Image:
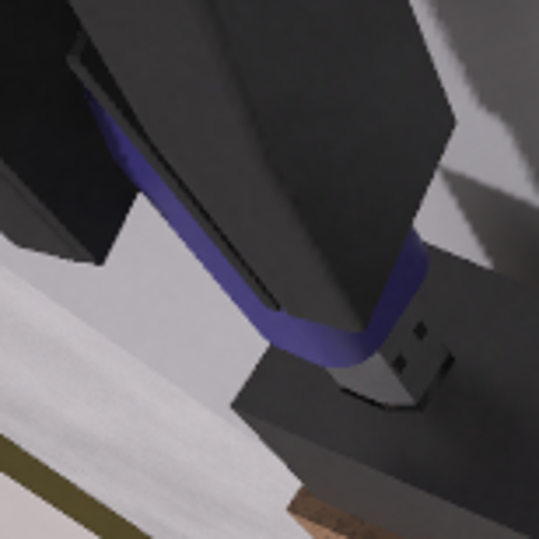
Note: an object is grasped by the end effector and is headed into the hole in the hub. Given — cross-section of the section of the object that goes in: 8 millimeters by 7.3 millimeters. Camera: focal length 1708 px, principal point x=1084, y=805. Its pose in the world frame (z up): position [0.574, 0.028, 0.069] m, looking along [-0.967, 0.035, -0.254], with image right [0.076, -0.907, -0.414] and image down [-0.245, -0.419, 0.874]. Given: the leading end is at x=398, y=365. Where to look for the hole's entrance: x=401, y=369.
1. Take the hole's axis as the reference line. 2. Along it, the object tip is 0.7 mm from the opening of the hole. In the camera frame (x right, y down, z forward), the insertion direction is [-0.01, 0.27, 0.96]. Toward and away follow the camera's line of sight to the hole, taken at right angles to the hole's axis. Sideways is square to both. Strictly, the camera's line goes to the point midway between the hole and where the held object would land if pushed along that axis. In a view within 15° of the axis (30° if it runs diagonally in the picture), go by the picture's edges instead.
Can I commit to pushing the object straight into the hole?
Yes. It's lined up and straight, so guide it straight in.

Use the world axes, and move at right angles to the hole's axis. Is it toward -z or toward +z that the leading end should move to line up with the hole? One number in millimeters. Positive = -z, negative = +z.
0

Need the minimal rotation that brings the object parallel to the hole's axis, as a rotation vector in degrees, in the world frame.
[0, 0, 0]
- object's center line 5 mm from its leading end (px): x=377, y=335
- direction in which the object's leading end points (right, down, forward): [-0.01, 0.27, 0.96]
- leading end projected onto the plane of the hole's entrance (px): x=401, y=369
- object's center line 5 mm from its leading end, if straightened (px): x=376, y=335
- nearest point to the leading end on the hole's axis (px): x=398, y=364
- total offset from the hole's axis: 0 mm
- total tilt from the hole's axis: 0°
